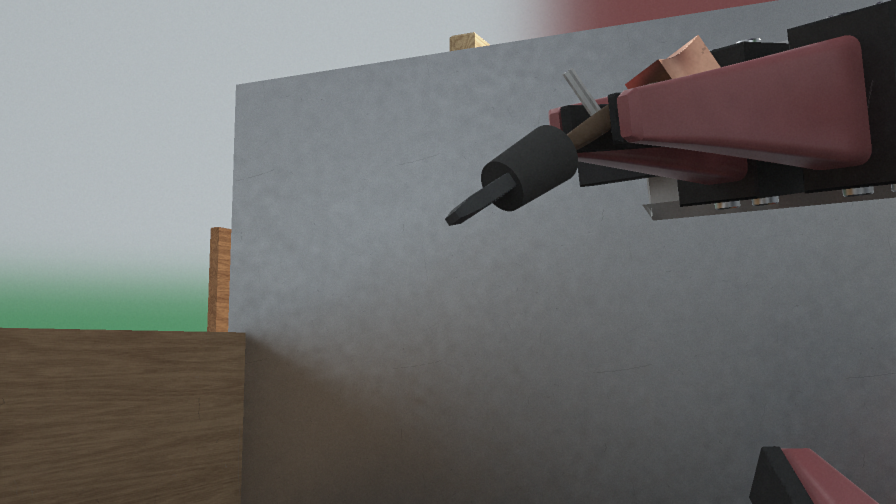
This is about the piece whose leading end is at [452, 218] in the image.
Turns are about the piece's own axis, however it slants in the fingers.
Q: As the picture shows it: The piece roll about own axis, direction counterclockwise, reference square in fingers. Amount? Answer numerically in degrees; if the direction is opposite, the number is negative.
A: 17
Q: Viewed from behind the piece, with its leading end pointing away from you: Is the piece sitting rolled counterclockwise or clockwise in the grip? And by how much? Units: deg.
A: clockwise, 17 deg
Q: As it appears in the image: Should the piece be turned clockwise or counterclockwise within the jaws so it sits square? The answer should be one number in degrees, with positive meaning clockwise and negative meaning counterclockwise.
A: 17
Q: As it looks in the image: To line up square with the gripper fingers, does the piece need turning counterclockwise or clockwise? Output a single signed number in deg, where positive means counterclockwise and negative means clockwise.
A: -17
